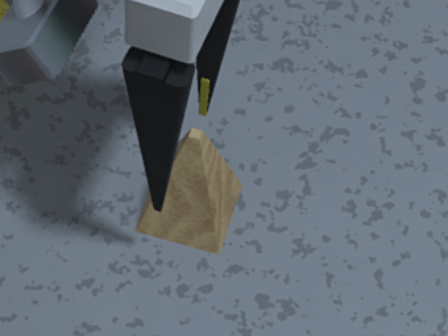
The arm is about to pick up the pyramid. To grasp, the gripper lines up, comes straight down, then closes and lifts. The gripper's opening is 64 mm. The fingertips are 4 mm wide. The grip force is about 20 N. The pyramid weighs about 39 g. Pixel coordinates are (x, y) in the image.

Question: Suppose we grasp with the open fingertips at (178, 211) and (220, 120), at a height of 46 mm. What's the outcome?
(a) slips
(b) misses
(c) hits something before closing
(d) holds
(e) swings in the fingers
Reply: d
